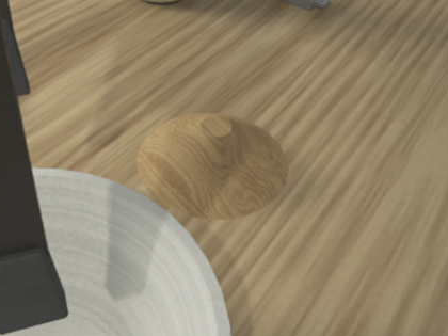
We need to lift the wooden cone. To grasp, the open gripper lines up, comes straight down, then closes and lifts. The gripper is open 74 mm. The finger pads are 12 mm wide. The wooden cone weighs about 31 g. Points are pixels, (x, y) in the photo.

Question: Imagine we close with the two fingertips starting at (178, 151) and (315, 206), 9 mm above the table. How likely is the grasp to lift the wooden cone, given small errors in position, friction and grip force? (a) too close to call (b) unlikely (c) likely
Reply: b
